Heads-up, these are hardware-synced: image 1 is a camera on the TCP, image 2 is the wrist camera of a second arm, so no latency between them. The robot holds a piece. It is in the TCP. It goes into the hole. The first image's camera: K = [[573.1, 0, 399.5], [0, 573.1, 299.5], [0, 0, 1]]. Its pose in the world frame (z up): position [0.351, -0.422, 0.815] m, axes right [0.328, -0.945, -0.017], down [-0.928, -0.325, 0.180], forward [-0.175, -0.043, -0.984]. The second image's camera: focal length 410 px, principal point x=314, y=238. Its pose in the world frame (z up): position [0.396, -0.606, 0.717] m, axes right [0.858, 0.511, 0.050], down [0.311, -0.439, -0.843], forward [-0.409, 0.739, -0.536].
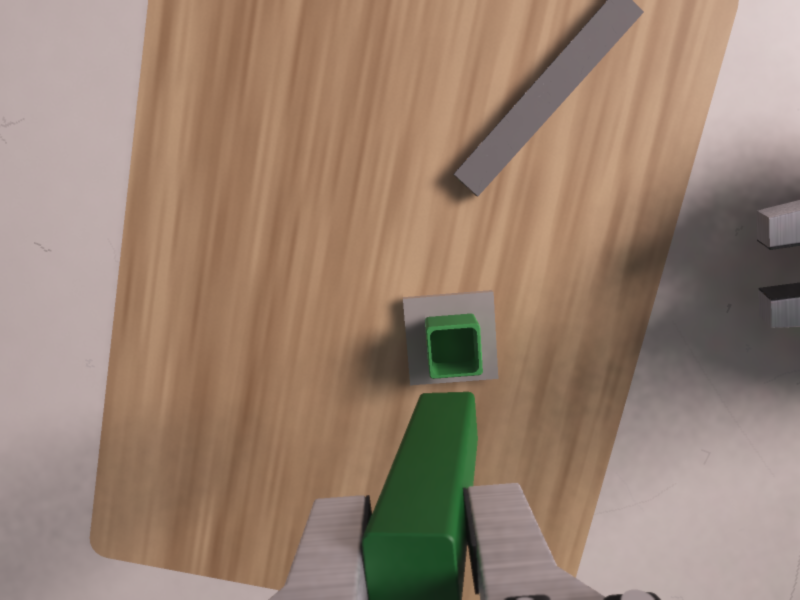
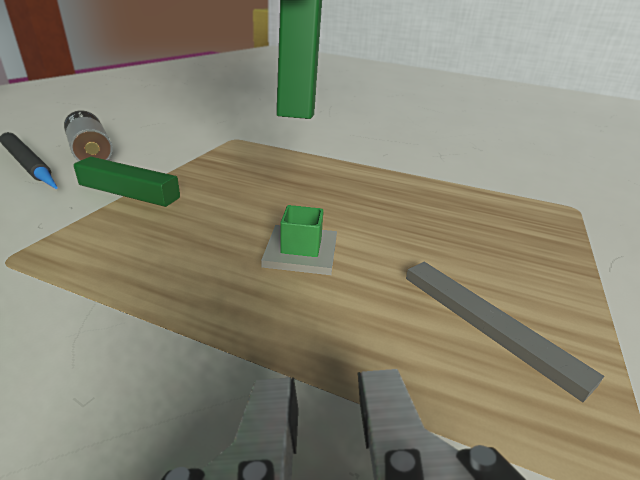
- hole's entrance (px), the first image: x=454, y=351
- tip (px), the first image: x=448, y=418
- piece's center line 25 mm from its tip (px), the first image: x=438, y=459
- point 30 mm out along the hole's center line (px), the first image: x=462, y=378
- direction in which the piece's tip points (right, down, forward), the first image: [0.17, -0.19, 0.97]
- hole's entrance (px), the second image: x=302, y=215
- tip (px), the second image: x=295, y=115
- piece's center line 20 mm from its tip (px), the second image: x=298, y=66
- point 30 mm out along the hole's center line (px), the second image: x=305, y=157
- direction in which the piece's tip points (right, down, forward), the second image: [-0.07, 0.91, 0.40]
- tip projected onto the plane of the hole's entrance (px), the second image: x=293, y=208
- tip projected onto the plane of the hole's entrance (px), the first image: x=439, y=368
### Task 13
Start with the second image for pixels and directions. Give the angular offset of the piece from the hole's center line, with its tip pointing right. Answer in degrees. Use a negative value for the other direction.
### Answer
-1
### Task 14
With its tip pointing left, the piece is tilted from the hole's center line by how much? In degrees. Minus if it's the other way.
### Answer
1
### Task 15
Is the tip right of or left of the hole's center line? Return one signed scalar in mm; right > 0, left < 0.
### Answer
-4.8
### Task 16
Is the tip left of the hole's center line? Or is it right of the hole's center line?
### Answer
left
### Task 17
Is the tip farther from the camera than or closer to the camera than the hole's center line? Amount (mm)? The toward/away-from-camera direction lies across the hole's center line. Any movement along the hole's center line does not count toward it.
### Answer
6.4 mm farther
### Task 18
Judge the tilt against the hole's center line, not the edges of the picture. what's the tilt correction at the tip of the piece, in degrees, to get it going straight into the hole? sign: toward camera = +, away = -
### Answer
-9°
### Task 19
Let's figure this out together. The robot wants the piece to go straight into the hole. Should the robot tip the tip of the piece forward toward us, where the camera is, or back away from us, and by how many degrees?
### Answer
Back away from us, 9 degrees.
